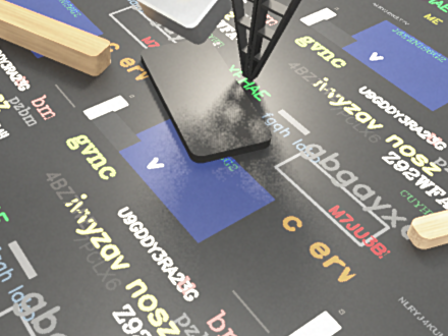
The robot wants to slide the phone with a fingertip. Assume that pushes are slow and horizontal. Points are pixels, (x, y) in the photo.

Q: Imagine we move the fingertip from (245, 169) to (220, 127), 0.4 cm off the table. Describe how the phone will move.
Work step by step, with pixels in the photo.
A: In the photo, it goes mostly up.
The center of mass is at (201, 94).
The push's line passes through the center of mass.
Pushing up, through the center of mass, slides it with almost no turn.
Answer: It slides along with almost no turn.
